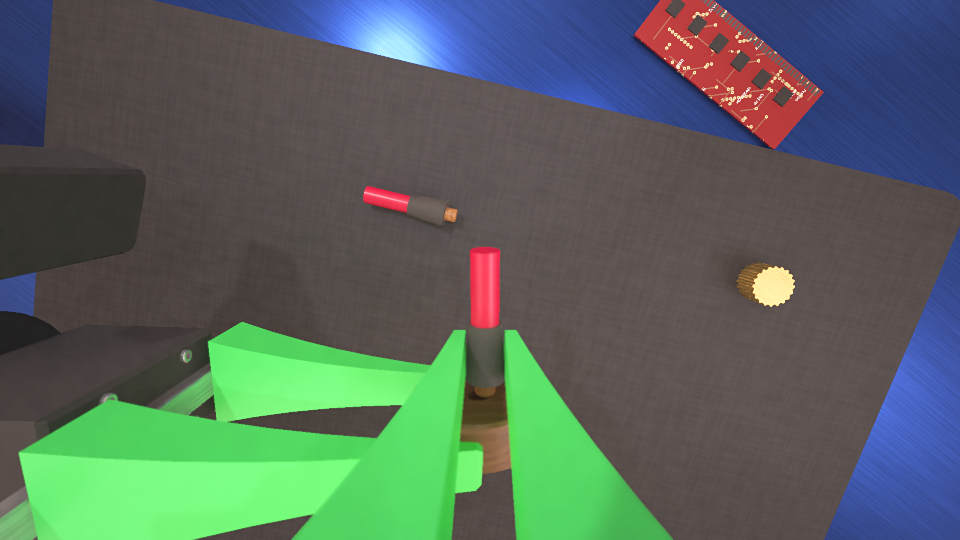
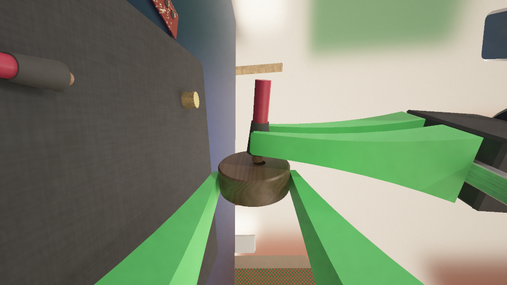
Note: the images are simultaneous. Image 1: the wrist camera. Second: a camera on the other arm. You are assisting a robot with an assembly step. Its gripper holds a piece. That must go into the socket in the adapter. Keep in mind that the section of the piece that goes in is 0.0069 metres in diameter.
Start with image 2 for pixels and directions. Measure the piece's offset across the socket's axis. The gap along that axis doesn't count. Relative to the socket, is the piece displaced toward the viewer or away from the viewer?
Away from the viewer
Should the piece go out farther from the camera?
No
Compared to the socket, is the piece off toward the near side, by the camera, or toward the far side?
Toward the far side, 2.2 mm.
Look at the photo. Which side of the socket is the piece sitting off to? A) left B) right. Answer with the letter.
A
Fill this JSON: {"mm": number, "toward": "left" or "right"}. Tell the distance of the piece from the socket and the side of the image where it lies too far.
{"mm": 1.2, "toward": "left"}
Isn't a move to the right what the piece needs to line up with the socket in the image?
Yes
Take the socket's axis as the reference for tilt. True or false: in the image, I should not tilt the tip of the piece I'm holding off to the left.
True
